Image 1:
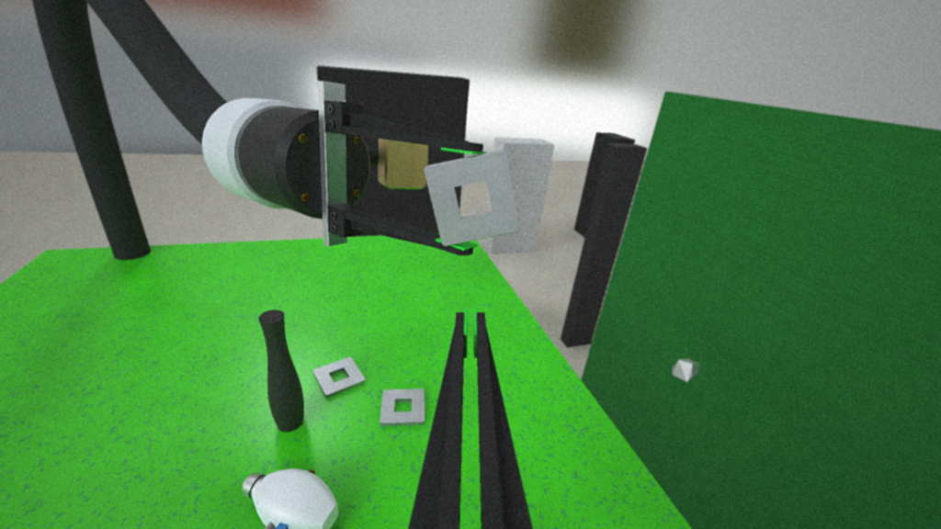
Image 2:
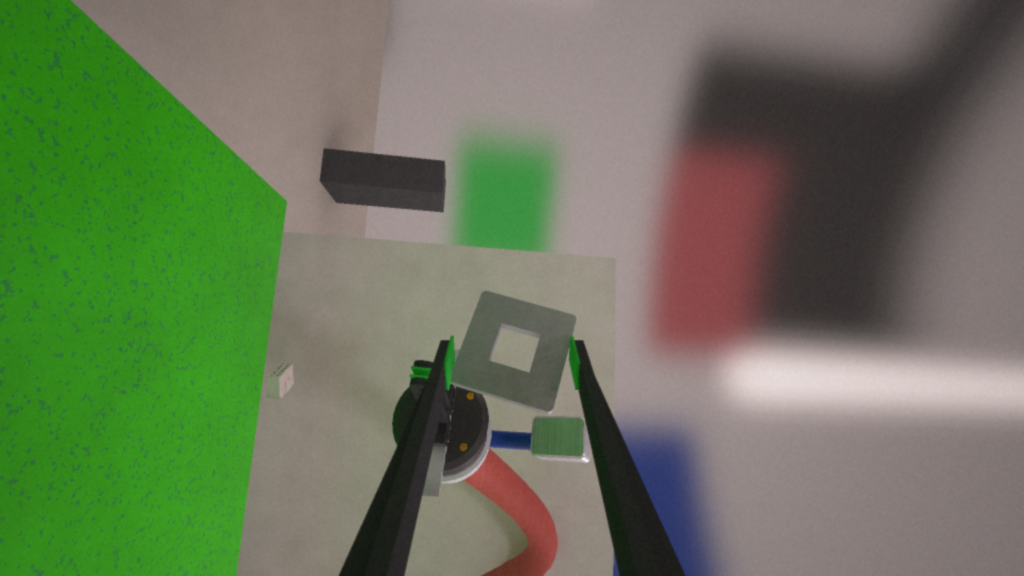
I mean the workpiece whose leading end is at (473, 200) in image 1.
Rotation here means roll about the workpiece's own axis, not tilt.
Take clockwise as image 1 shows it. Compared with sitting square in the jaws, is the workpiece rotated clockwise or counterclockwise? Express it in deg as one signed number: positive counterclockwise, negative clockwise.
17
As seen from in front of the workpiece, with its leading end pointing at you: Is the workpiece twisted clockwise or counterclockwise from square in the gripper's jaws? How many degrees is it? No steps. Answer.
Counterclockwise, 17°
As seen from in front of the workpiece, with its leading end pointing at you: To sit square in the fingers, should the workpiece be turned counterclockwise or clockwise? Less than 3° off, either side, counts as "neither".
Clockwise
